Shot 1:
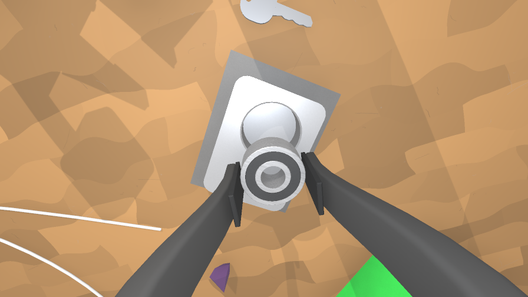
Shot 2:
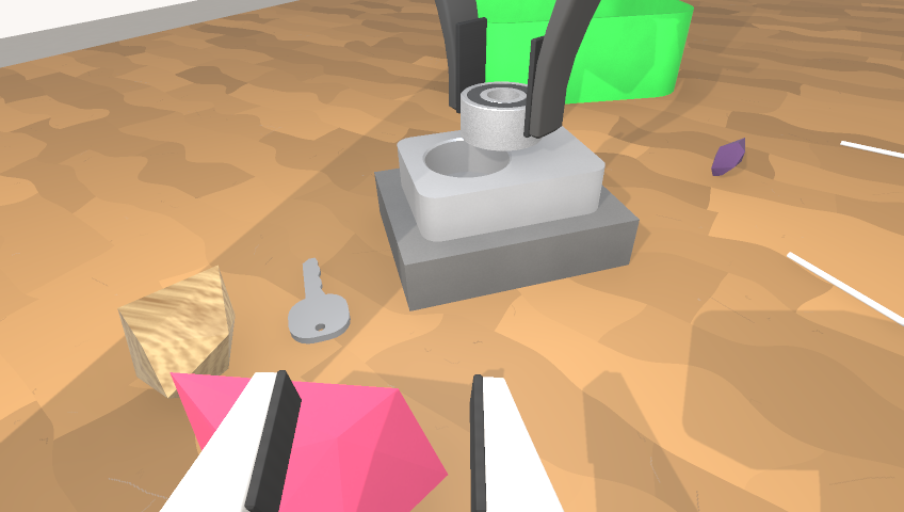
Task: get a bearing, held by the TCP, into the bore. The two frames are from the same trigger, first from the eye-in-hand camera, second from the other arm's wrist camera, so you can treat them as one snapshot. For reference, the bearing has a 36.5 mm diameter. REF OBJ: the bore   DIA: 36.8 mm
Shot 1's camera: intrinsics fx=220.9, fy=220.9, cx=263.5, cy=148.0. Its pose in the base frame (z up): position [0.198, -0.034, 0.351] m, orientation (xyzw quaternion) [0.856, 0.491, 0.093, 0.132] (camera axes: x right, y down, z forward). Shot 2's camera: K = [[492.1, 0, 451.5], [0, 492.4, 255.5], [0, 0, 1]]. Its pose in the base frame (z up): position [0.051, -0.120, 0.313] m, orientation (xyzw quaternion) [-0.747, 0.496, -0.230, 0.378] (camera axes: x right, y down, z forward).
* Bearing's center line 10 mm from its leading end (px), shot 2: [502, 111]
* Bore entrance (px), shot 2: [467, 156]
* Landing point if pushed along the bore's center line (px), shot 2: [500, 143]
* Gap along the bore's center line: 5.0 mm
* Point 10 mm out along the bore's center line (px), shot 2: [466, 134]
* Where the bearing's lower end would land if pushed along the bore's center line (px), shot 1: [270, 161]
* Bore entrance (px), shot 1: [271, 133]
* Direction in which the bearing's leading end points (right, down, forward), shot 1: [-0.03, -0.34, 0.94]
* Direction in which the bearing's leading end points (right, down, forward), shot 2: [0.01, 0.80, 0.60]
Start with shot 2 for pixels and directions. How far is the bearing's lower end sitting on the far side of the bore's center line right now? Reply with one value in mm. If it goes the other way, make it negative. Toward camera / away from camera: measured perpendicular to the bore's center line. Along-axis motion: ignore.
12.2
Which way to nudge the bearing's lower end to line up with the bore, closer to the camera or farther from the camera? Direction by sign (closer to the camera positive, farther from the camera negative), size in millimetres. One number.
12.2
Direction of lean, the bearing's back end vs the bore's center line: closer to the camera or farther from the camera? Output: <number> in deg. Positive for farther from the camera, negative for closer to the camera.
1
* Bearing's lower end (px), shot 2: [501, 133]
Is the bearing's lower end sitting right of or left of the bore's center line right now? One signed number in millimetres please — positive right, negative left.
14.9
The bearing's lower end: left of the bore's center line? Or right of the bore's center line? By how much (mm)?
14.9 mm right
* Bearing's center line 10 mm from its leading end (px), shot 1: [272, 171]
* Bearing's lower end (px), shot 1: [271, 164]
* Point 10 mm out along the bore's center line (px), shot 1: [272, 137]
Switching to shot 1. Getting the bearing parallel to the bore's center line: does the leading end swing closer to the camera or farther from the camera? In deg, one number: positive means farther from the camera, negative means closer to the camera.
1
